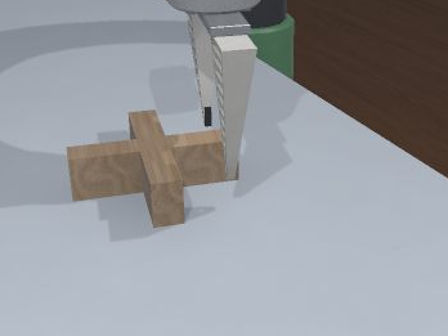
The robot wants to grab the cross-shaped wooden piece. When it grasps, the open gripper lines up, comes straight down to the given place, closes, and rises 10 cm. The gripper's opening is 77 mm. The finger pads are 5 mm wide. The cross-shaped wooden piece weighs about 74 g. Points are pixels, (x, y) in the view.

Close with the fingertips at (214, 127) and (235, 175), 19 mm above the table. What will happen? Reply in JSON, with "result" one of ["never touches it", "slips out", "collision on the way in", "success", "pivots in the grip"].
{"result": "success"}
